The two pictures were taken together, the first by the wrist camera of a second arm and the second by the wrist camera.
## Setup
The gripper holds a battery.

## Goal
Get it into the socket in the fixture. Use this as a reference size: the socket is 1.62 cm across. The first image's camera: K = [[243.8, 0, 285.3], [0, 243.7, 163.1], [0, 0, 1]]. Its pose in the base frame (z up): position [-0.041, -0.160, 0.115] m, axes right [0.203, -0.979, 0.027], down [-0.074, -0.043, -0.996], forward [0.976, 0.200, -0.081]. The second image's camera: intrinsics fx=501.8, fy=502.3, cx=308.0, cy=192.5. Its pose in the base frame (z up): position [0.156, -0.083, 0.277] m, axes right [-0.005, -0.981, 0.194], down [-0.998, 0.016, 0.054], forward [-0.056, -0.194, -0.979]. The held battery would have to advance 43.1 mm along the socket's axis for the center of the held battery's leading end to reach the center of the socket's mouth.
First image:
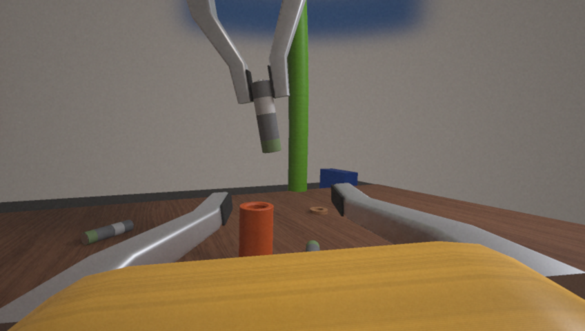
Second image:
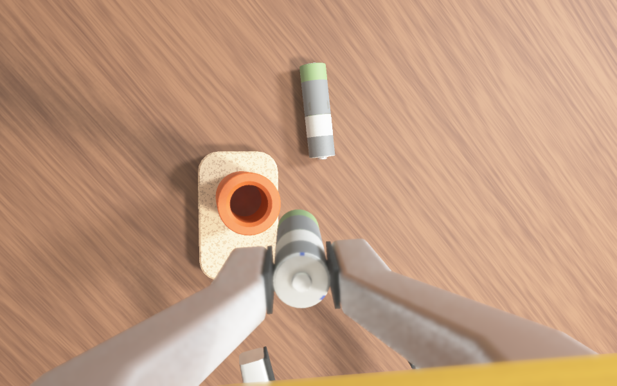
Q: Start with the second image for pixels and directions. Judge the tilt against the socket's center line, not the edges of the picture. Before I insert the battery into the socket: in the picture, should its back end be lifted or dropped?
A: Lifted

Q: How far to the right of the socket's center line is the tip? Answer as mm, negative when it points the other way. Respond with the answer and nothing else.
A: 13

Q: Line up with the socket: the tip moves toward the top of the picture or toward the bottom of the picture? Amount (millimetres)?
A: up, 6 mm

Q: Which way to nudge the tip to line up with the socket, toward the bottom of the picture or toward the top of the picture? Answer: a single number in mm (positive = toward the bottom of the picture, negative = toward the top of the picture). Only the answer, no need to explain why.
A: -6

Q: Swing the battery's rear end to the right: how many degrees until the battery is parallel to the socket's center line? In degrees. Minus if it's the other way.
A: 8.9

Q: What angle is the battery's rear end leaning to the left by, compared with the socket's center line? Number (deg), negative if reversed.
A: 8.9
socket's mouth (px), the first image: (256, 205)
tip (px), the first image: (272, 151)
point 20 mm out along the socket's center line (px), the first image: (257, 180)
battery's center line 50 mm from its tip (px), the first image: (260, 81)
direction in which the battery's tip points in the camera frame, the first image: [0.15, 0.97, 0.17]
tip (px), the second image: (297, 229)
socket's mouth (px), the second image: (249, 204)
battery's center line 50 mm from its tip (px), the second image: (301, 281)
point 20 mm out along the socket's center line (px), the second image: (253, 208)
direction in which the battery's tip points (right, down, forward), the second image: [-0.04, -0.18, 0.98]
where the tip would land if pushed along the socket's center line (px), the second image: (280, 216)
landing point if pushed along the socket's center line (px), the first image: (270, 208)

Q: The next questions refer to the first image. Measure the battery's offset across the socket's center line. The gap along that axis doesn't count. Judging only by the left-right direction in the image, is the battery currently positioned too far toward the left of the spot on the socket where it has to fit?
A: No

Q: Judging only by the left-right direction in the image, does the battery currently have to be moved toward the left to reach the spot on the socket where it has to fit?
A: Yes

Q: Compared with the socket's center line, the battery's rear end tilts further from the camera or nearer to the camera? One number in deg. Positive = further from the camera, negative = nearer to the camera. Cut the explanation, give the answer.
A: -4.4

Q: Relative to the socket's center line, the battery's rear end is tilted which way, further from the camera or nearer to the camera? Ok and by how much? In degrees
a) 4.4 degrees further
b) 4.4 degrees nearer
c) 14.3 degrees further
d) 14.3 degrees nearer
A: b
